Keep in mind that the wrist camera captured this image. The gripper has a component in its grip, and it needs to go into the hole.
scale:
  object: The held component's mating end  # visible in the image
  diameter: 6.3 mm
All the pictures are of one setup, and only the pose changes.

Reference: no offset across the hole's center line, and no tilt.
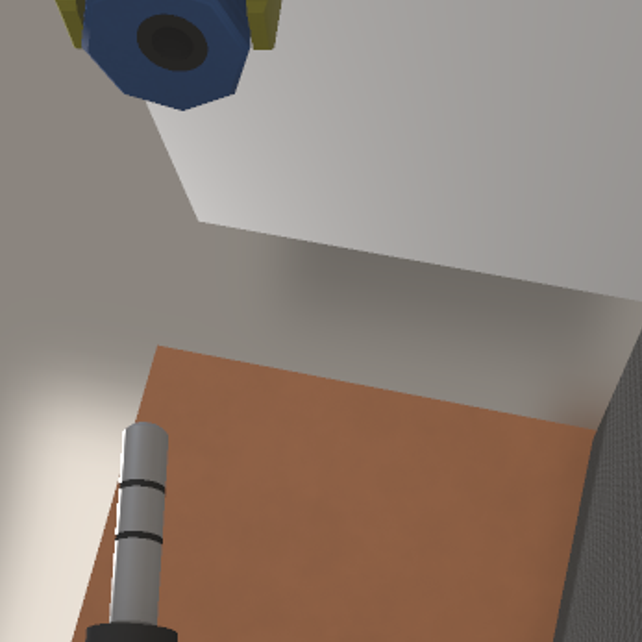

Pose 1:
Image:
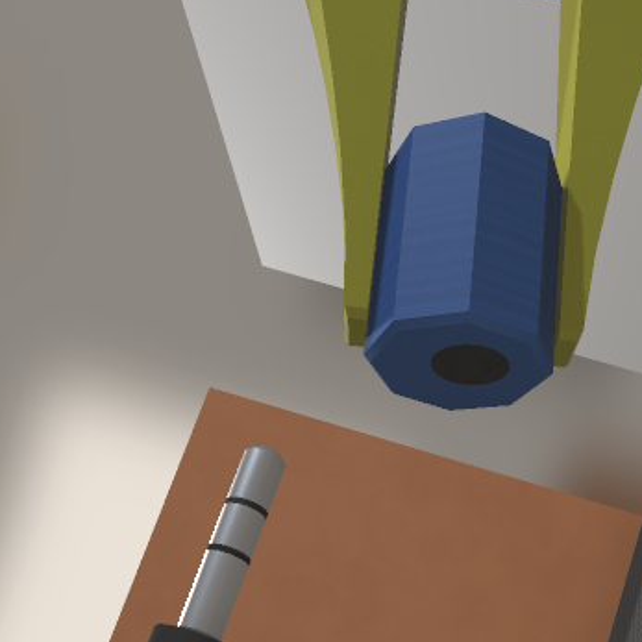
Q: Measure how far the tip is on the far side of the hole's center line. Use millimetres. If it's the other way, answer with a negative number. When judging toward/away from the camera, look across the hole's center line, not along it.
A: 10.6
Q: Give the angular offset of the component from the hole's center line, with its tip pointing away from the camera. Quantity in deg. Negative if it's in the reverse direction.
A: 2
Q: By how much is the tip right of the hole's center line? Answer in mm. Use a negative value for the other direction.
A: -27.8

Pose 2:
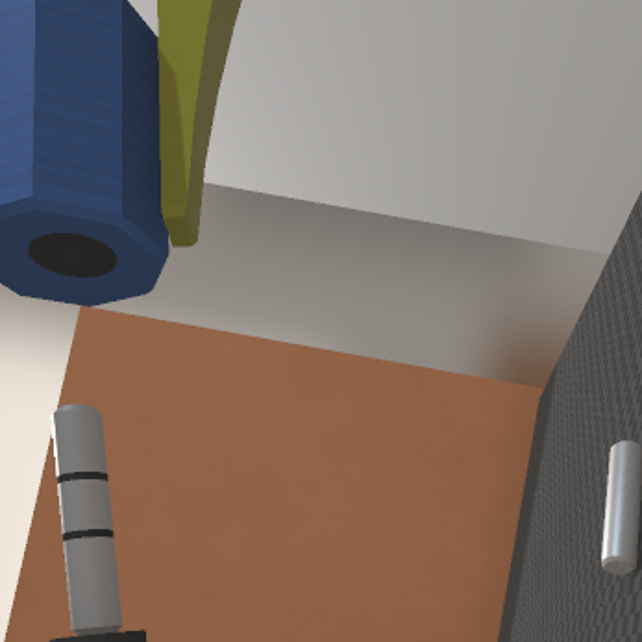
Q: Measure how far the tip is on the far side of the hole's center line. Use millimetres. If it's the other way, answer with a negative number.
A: 1.7
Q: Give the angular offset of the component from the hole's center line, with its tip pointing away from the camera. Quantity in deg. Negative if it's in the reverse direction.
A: -5
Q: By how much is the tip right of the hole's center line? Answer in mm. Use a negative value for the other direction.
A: 0.5

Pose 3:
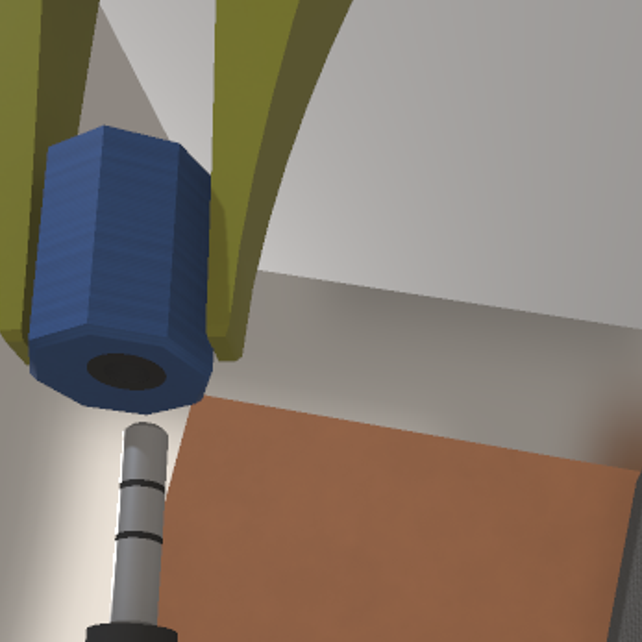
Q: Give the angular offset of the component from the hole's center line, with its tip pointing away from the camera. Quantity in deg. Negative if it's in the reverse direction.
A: 0
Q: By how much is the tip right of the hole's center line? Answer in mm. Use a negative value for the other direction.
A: 3.3

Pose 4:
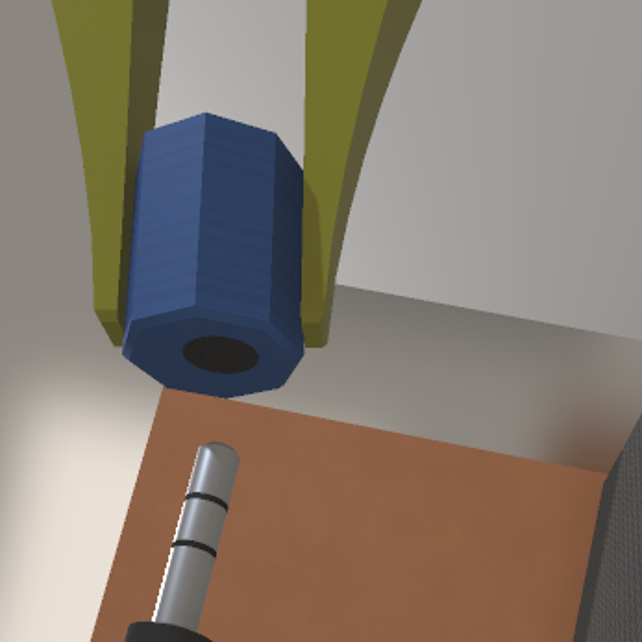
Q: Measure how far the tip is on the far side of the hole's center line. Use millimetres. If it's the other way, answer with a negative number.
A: 4.0
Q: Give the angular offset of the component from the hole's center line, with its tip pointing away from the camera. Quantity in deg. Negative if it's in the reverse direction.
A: 4
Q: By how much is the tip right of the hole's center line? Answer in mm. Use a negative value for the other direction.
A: 0.6

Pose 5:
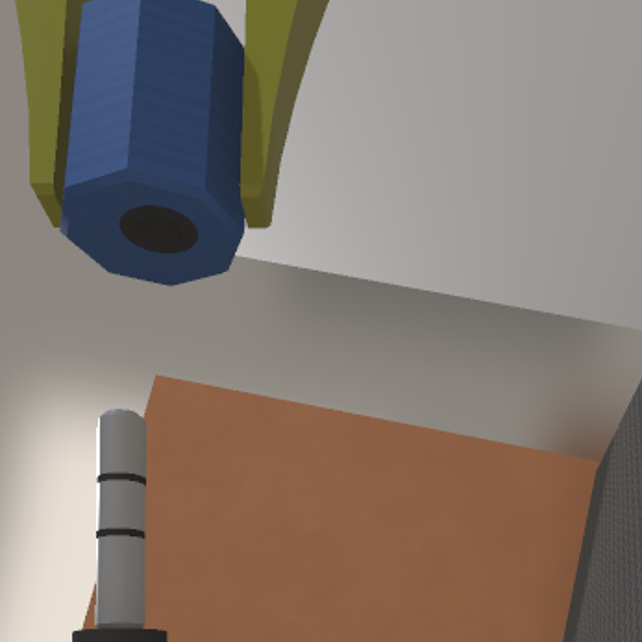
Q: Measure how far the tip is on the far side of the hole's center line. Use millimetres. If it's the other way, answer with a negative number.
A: -1.3
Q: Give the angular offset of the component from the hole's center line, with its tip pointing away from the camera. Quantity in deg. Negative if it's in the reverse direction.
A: -6
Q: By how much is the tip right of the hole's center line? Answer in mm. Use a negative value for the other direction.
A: -3.2

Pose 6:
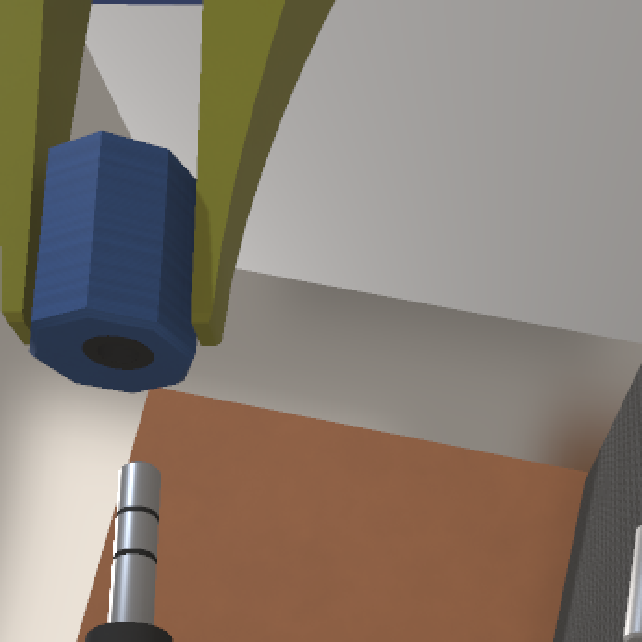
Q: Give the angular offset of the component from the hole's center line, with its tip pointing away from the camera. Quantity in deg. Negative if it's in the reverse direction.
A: 15
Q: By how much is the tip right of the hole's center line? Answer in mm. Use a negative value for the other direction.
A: 4.7

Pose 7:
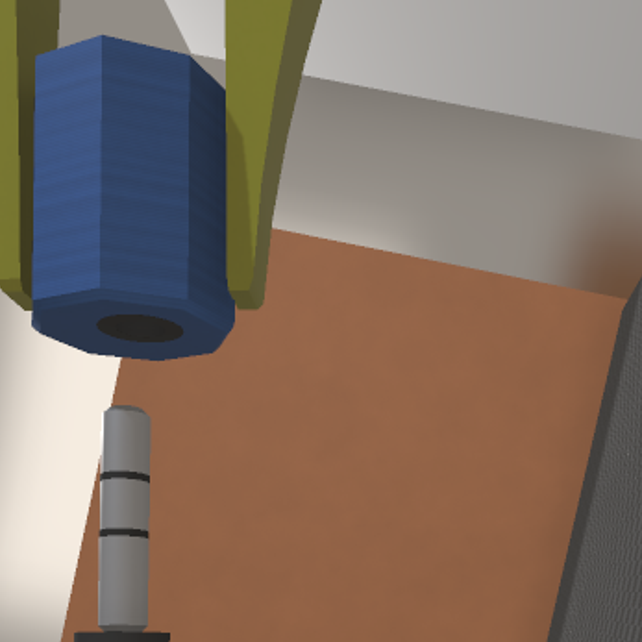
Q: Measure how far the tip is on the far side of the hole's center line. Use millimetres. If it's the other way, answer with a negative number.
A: 1.4
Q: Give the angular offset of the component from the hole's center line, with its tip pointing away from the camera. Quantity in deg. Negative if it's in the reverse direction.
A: 2
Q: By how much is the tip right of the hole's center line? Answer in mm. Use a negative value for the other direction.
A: -1.7
